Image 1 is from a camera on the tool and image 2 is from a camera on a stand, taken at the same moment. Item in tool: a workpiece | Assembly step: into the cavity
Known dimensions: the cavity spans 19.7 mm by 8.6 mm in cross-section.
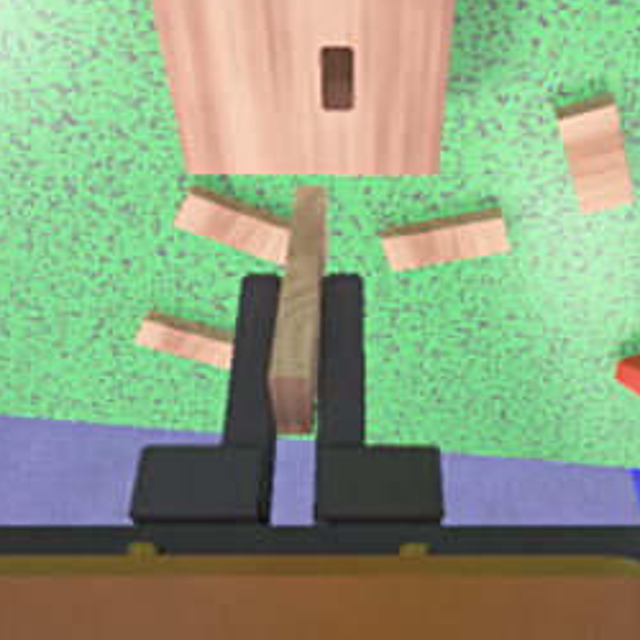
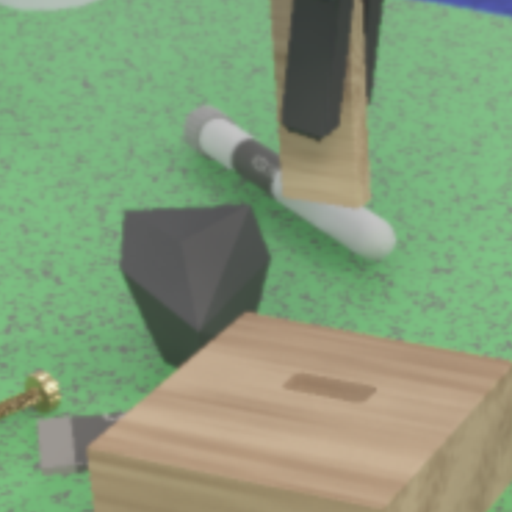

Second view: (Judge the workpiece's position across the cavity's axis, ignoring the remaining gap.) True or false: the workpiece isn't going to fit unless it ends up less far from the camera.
False
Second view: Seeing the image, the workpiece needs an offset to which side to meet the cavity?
The left
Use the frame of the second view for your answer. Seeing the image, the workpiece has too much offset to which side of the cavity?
The right
